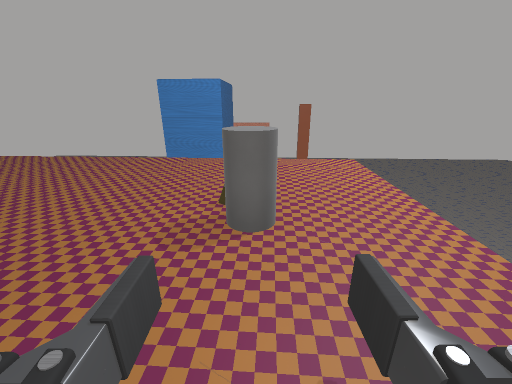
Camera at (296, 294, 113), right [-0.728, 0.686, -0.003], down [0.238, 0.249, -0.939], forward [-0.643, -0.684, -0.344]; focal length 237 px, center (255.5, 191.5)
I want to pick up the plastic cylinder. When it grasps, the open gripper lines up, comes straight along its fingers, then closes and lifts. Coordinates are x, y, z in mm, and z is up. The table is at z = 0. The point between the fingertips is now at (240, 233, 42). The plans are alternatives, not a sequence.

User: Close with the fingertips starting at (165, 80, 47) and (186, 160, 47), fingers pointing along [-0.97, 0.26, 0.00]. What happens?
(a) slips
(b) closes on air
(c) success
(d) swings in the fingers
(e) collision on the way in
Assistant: b

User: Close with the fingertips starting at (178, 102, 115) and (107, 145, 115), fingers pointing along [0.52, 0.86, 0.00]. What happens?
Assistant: The fingers miss it, and close on air.

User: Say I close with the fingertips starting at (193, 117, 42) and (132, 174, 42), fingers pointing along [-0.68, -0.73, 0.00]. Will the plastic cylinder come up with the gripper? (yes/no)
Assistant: no

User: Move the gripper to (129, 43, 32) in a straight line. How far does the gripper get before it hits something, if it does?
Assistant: About 126 mm

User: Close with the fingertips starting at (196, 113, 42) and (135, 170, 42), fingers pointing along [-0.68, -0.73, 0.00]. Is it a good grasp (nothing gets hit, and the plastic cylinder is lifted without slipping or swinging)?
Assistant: No

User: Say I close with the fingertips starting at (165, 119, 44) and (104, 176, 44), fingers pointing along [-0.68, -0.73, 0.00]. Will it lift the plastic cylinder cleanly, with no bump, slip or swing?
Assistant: No
